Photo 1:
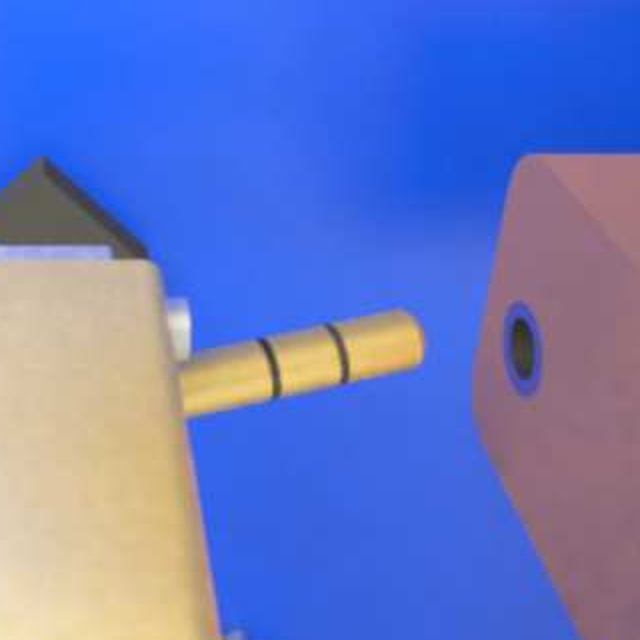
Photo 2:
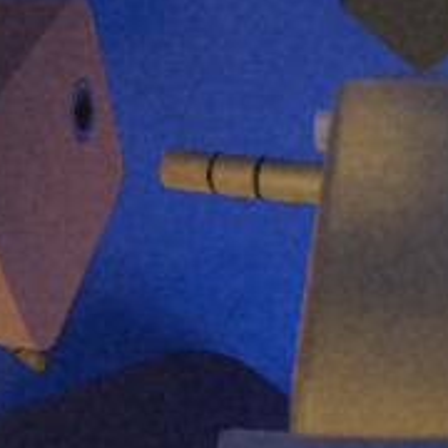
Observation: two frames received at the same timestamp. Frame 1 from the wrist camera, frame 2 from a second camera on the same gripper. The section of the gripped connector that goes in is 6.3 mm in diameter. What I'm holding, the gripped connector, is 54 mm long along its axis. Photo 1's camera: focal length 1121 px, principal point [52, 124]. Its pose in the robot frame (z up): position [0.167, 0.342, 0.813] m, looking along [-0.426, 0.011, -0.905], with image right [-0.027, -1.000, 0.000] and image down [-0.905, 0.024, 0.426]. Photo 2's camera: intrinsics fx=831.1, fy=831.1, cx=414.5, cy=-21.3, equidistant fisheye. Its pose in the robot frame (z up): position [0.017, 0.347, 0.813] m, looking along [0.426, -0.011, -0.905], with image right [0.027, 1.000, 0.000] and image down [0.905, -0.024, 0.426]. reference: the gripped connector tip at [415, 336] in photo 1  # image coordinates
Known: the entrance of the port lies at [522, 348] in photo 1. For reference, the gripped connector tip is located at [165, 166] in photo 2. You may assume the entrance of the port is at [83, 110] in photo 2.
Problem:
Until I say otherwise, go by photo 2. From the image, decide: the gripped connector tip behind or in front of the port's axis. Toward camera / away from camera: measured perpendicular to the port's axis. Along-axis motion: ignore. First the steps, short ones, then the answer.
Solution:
Photo 2: leading end at [165, 166], port at [83, 110]
Photo 1: leading end at [415, 336], port at [522, 348]
Let g be the gap along the axis, d the offset away from photo 2's camera, and s the offset downward in photo 2
s ≈ 8.3 mm
In photo 2 it looks 13.0 mm out along the axis: 0.92 g + 0.39 d - 0.01 s = 13.0
In photo 1 it looks -1.2 mm across the axis (down is positive): -0.96 d - 0.29 s = -1.2
Solving: g = 14.8 mm, d = -1.3 mm
=> in front

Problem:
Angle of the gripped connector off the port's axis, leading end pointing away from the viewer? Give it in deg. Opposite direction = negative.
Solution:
13

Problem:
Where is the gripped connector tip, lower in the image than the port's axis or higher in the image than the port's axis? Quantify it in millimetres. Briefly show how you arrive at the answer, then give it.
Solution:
Leading end at [165, 166], port at [83, 110]
Gap along the axis ≈ 14.8 mm
Pushed straight in, it lands at [79, 161]
Its miss has a component of 51.4 px toward the bottom of the picture
Scale that way ≈ 6.19 px/mm
Offset = 51.4 / 6.19 = 8.3 mm
=> lower, 8.3 mm

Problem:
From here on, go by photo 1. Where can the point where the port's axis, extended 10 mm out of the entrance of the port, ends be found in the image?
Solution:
[434, 348]

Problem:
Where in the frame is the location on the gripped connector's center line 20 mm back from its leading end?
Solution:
[238, 375]

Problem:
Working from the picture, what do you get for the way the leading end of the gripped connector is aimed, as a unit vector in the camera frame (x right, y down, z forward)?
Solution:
[0.97, -0.17, 0.15]

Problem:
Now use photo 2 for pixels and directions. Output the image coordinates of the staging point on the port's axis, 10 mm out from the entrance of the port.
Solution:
[140, 113]

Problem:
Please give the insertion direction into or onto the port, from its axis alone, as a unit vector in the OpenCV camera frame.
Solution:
[-1.00, 0.00, 0.00]

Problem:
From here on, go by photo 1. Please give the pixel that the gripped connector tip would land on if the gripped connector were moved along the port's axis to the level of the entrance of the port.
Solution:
[553, 336]

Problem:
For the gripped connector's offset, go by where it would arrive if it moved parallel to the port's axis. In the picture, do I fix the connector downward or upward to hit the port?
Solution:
Fix it downward in the picture.

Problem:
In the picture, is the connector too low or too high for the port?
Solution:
It's too high in the picture.
